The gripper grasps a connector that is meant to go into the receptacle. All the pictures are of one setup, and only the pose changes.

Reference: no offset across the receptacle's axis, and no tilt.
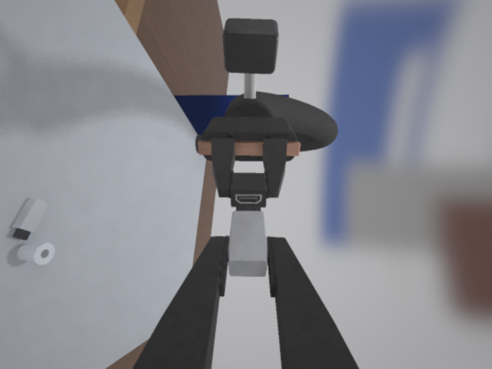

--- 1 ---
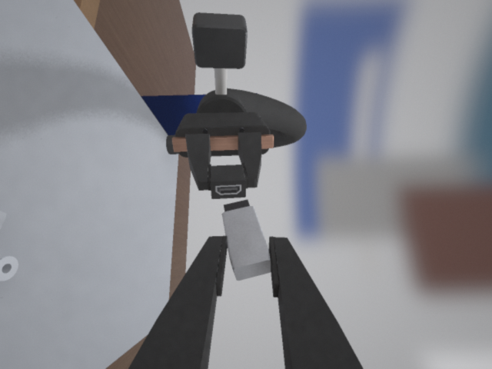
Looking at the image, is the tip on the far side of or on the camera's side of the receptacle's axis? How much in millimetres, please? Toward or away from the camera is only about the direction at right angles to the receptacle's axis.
far side, 1 mm
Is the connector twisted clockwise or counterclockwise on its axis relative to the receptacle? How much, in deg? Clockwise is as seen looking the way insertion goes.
counterclockwise, 8°
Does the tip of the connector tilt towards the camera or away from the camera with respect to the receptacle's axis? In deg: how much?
towards, 7°
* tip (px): (236, 204)
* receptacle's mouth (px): (228, 189)
